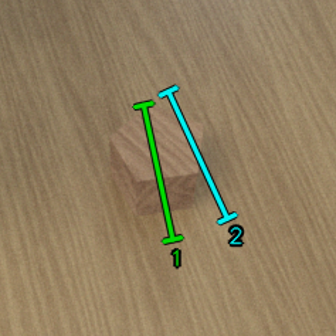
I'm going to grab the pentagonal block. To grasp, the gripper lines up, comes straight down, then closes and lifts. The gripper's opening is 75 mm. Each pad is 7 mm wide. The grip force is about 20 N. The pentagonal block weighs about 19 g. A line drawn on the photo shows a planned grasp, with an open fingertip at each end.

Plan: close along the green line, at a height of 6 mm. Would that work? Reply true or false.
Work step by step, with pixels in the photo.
Open fingertips: (143, 105) and (172, 239)
Way in: clear.
The fingers overlap it by 22 mm from their tips.
Width at the pads: 39 mm
Once gripped, the pads press on it head-on.
Weight: about 19 g
Center of mass: (158, 162), 3 mm horizontally from the middle of where it's gripped
The pads can hold that.
Answer: true
